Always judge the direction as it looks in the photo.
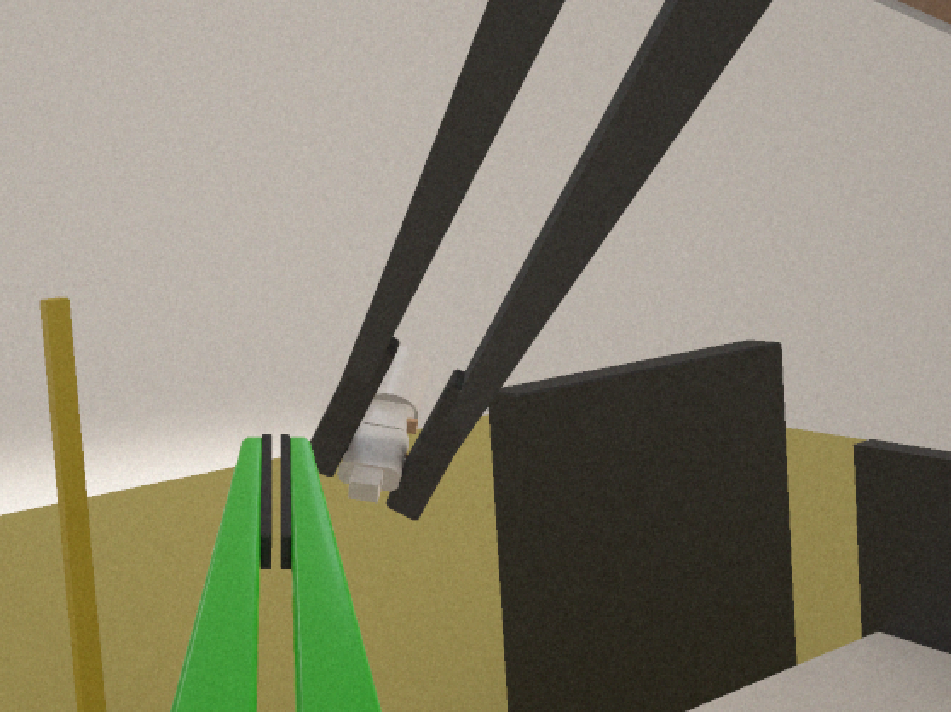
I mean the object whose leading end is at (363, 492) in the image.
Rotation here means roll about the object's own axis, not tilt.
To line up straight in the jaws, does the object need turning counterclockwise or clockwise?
clockwise
